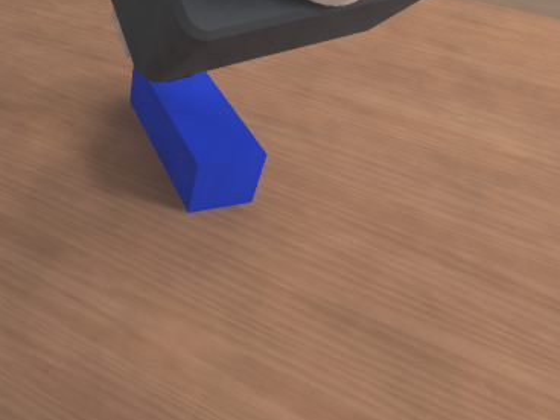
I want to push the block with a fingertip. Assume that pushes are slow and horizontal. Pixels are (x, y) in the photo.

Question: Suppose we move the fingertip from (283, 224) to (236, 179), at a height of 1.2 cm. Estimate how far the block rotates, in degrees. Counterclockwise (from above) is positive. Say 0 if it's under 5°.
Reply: 0
